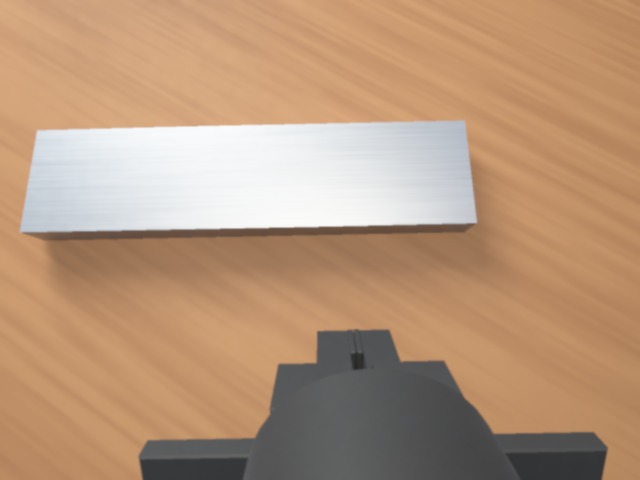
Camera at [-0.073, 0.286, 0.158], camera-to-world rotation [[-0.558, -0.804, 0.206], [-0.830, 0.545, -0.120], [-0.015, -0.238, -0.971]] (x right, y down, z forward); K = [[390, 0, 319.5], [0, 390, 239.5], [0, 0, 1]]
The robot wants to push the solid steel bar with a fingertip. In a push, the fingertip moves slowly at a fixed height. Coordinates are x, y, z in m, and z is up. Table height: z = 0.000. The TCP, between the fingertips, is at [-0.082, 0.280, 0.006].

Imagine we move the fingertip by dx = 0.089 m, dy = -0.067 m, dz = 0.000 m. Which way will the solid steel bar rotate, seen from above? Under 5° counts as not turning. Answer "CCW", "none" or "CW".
CCW

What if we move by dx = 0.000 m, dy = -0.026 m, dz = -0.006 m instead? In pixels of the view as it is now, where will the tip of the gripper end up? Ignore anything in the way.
[405, 311]

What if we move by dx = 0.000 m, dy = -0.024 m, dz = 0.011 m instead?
[409, 311]

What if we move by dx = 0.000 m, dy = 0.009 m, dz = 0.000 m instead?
[332, 363]

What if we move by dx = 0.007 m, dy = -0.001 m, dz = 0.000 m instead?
[345, 330]

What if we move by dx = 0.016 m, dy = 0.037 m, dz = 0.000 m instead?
[246, 370]

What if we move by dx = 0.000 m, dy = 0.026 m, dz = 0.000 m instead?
[295, 389]

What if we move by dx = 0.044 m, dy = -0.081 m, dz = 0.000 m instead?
[450, 147]
